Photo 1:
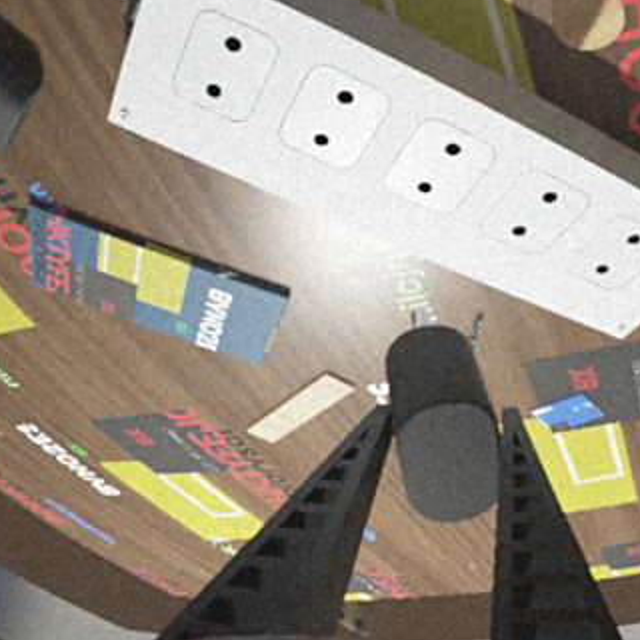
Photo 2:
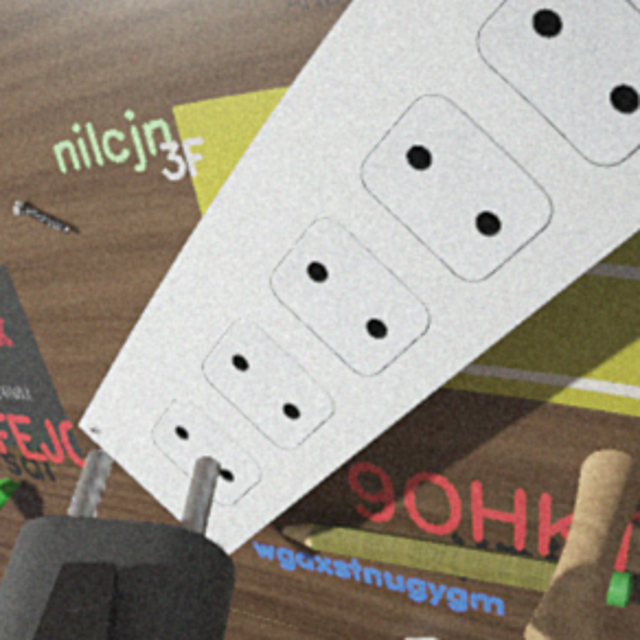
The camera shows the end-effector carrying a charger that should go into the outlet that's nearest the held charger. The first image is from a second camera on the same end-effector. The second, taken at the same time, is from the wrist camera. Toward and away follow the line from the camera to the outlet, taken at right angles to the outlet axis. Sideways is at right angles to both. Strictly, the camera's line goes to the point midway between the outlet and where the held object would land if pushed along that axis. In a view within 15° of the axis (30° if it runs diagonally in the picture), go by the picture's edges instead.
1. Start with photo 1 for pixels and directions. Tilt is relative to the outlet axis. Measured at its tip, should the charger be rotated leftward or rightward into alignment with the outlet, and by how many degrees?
Rightward, 9°
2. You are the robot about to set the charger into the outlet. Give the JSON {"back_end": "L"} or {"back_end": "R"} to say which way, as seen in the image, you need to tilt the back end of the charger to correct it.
{"back_end": "L"}
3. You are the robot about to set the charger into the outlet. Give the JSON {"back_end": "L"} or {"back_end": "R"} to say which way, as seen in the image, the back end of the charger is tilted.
{"back_end": "R"}
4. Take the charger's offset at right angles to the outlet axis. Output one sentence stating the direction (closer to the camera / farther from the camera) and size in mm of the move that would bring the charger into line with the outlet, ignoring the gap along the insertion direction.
Move it 3.5 mm closer to the camera.
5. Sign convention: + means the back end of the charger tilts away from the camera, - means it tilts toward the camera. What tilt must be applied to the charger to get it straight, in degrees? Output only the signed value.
+23
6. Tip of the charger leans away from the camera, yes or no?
Yes
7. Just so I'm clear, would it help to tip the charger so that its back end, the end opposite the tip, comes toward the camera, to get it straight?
No
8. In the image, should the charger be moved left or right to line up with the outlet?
Right
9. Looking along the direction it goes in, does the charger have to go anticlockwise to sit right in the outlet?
No
